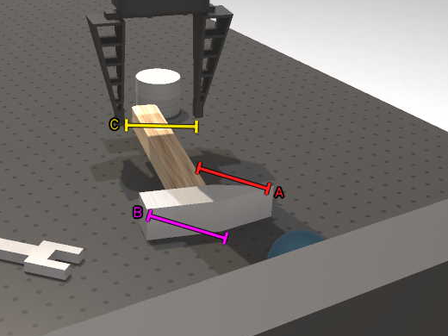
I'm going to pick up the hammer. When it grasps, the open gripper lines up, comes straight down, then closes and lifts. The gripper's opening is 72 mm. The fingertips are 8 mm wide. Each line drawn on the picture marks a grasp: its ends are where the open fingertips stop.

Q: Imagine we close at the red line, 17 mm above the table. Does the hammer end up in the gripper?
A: No
